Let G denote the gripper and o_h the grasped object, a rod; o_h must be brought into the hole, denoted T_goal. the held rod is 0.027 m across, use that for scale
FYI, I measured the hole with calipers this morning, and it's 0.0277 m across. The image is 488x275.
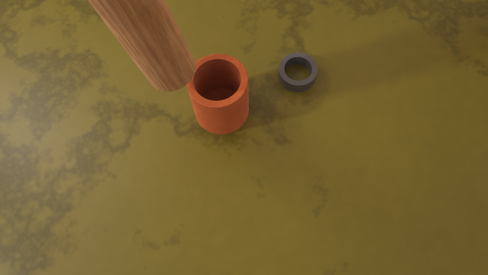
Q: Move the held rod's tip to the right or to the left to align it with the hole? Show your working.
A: Tip at (172, 70), hole at (217, 79)
Gap along the axis ≈ 16.2 mm
Pushed straight in, it lands at (177, 85)
Its miss has a component of 40.0 px to the left
Scale that way ≈ 1.74 px/mm
Offset = 40.0 / 1.74 = 23.0 mm
=> right
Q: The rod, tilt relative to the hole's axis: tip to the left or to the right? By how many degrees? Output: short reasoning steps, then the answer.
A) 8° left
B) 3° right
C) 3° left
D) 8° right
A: Tip at (172, 70)
50 mm back along its center line: (135, 11)
If it were straight, that would be at (151, 9)
The difference has a component of 15.7 px to the left
At about 2.35 px/mm, that's 15.7 / 2.35 = 6.7 mm
Its top leans asin(6.7 / 50) = 8° that way, so its tip points to the right
=> D
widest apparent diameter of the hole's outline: 48 px
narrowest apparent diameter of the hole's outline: 41 px
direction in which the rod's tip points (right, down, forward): [0.16, 0.37, 0.91]
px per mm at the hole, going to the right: 1.7
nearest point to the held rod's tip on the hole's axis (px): (214, 64)
